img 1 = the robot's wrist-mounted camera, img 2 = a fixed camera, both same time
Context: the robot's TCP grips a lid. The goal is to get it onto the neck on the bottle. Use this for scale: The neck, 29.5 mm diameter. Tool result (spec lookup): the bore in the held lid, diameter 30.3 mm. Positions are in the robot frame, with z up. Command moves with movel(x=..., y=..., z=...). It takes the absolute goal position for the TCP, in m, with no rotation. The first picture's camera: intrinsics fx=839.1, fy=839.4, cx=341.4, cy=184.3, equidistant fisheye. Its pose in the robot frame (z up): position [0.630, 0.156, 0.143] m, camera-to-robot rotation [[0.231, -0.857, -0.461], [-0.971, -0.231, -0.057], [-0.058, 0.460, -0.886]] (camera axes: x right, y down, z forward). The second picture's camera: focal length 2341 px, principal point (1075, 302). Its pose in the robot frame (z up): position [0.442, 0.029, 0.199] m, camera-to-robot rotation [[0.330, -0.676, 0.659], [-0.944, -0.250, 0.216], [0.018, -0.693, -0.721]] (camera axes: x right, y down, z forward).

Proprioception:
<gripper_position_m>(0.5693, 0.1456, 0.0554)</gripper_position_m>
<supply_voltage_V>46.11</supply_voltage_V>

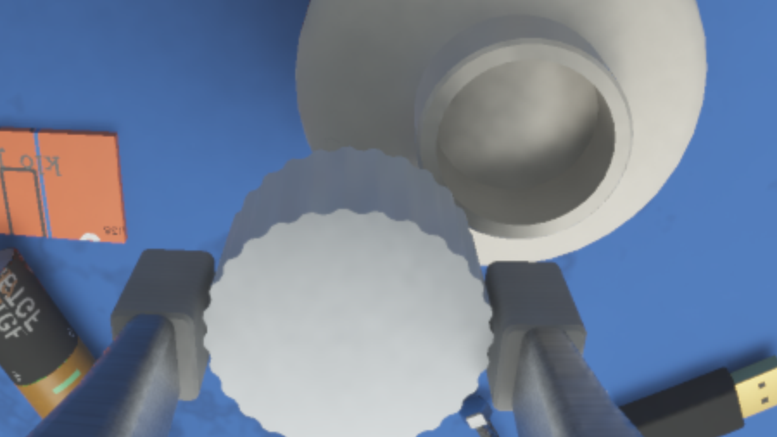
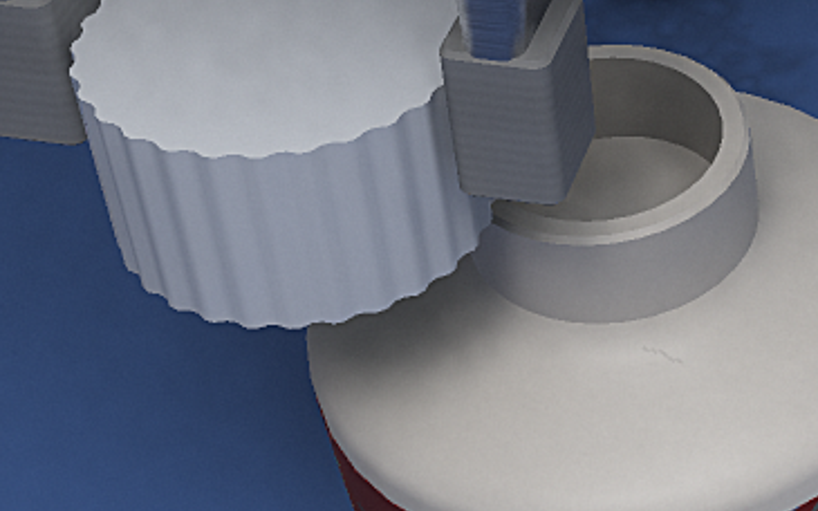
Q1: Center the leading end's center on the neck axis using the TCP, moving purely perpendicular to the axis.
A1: movel(x=0.5908, y=0.1270, z=0.0554)
